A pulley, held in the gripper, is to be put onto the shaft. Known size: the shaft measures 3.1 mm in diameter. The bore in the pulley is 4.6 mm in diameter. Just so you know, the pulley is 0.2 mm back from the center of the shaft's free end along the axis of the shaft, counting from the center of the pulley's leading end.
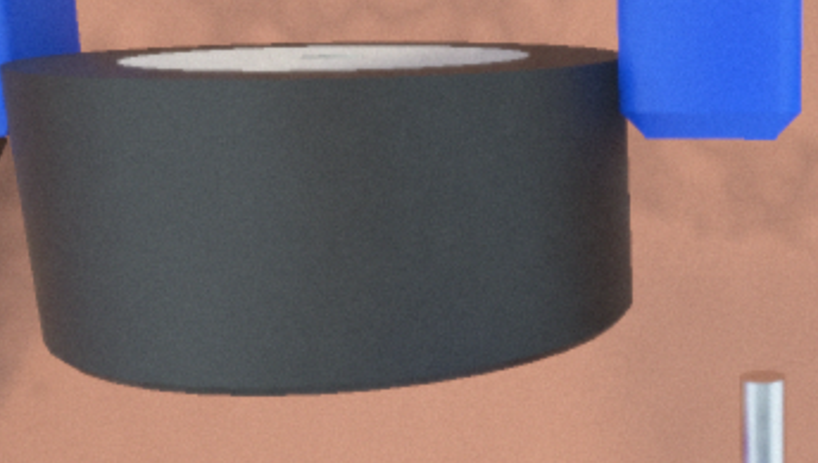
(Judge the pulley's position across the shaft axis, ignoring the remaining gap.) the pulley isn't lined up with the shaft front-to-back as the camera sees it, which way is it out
back, away from the camera

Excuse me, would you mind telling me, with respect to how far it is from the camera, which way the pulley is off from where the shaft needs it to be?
Too far from the camera

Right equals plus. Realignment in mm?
28 mm

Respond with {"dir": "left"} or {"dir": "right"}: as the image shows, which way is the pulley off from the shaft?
{"dir": "left"}

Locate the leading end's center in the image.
[356, 315]

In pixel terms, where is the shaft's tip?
[762, 376]

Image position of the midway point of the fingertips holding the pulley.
[343, 134]

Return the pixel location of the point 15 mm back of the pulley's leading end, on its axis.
[338, 117]

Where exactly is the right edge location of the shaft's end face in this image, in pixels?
[785, 375]

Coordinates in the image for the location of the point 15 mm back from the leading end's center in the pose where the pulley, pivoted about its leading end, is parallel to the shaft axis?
[337, 117]

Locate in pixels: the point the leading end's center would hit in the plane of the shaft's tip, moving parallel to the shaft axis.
[356, 317]

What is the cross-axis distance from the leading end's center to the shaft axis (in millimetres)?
35 mm
